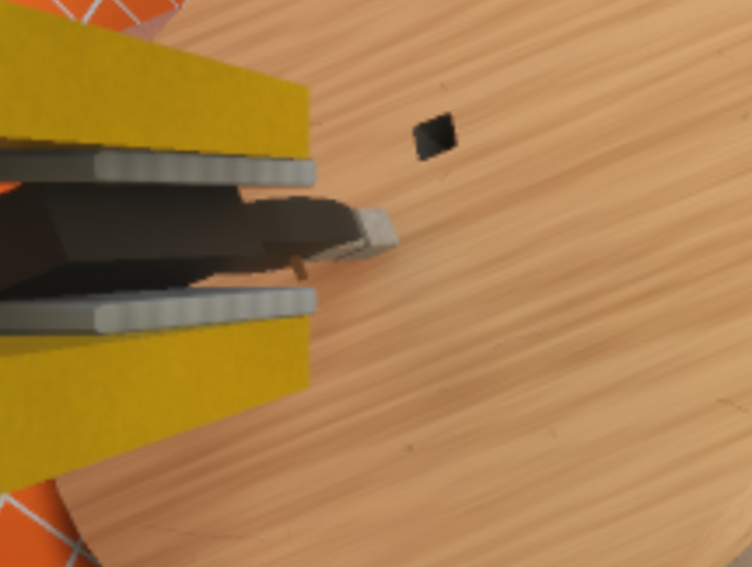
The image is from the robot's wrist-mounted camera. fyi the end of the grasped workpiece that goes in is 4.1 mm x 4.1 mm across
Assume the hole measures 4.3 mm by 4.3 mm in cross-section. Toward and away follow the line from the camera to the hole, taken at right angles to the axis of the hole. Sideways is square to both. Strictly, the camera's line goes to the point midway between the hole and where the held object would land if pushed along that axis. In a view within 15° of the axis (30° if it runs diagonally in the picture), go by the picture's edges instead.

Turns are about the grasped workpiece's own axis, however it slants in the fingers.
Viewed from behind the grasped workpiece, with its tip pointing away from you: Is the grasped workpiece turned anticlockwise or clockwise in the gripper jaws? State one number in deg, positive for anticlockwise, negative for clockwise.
+23
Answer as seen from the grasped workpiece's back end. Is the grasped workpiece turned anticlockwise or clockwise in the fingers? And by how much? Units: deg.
23 degrees anticlockwise
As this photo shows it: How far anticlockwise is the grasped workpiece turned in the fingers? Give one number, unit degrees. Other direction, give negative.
+23
